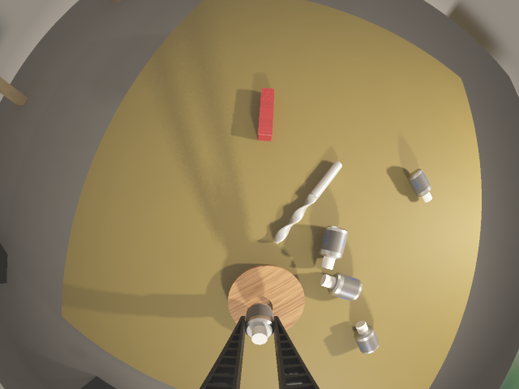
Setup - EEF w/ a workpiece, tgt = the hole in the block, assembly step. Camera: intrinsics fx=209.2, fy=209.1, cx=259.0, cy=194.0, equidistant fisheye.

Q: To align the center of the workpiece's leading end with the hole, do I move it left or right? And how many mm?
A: right, 0.2 mm

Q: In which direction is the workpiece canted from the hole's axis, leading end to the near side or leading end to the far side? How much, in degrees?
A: near side, 10°

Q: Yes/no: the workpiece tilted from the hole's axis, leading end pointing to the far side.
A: no

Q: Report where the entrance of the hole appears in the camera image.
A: [259, 308]

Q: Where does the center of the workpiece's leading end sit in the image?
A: [259, 312]

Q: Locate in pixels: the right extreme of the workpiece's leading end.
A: [270, 311]

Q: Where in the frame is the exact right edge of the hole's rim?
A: [272, 307]

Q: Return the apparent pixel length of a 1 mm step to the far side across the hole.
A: 0.9

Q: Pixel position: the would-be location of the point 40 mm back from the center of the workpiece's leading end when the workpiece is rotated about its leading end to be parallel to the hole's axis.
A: [260, 329]

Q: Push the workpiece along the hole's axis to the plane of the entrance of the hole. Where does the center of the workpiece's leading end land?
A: [259, 309]
